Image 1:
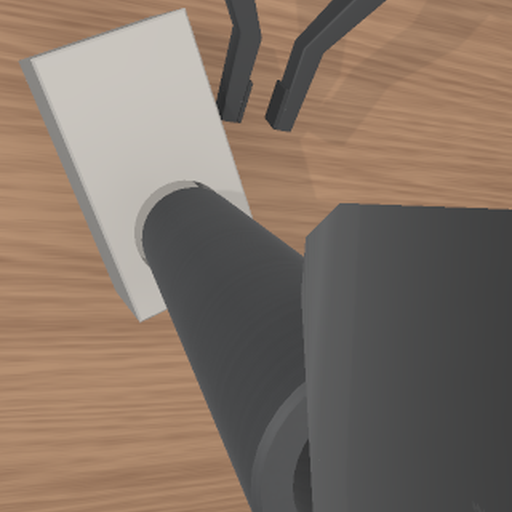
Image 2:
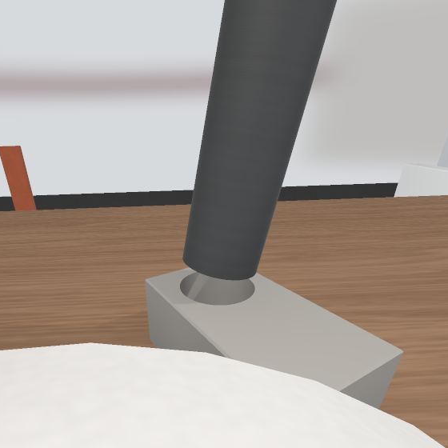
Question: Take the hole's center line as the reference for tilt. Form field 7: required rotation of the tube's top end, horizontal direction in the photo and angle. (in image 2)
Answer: Left, 9°
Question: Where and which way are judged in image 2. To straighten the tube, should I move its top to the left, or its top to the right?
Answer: Top to the left
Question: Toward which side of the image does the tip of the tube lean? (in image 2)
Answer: Left
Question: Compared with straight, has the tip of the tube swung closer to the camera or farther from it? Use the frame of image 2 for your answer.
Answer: closer
